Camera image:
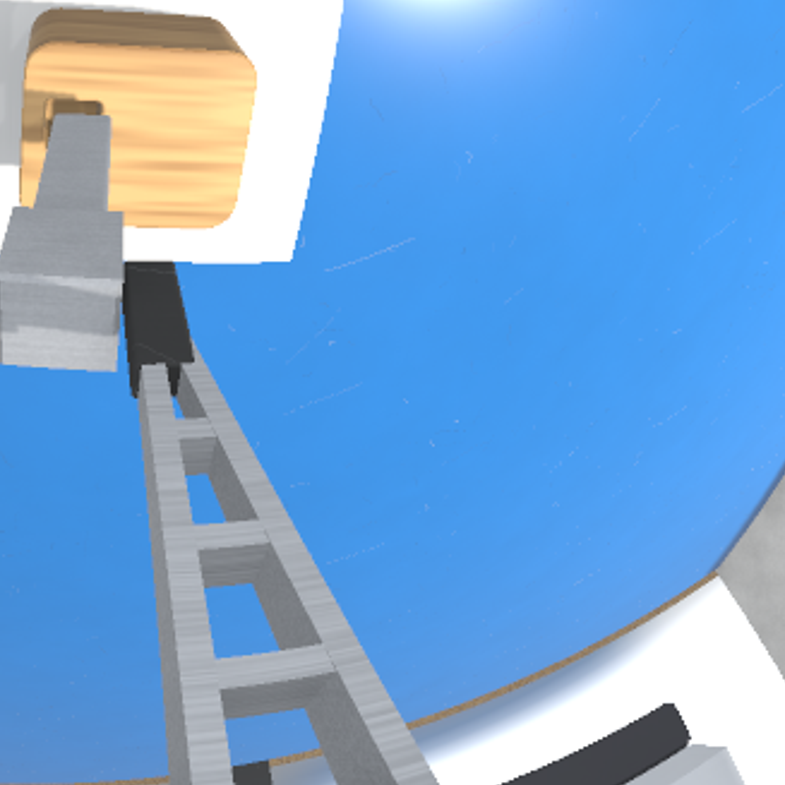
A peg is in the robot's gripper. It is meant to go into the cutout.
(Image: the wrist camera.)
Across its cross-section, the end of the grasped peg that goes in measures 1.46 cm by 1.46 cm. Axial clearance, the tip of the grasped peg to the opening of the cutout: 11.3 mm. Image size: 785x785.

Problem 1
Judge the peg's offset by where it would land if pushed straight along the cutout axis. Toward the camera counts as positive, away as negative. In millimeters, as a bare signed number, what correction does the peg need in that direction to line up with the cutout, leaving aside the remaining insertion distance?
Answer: -1.5
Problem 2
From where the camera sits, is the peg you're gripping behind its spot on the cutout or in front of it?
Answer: In front
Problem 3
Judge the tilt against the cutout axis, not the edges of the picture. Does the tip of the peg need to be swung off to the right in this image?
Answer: No.
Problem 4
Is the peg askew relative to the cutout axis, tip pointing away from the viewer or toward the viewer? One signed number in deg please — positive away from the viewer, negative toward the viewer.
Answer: 1
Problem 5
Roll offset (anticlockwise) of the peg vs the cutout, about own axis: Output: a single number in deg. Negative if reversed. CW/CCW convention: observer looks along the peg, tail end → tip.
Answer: 3
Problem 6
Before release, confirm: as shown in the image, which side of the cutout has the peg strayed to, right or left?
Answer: Right
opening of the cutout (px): (72,126)
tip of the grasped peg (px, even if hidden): (82,139)
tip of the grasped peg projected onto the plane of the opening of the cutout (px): (81,121)
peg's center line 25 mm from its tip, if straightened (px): (84,186)
